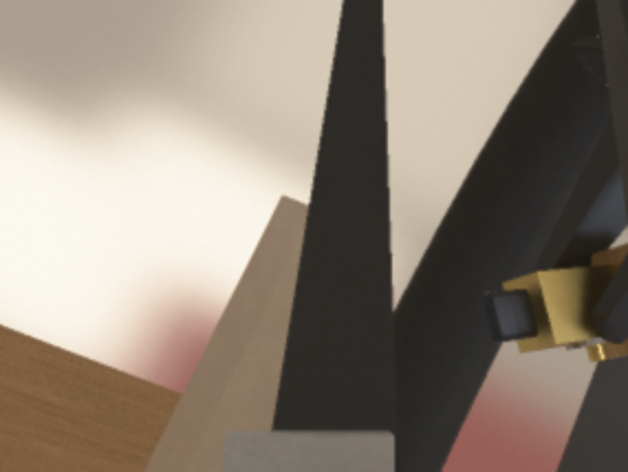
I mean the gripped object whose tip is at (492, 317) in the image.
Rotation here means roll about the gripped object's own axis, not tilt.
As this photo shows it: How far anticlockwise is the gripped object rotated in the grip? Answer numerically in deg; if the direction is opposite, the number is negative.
28
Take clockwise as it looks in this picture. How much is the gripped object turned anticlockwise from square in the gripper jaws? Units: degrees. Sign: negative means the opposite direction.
28
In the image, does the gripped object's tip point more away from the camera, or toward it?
toward
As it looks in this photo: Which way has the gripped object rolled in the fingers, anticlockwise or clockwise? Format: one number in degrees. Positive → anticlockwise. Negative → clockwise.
28
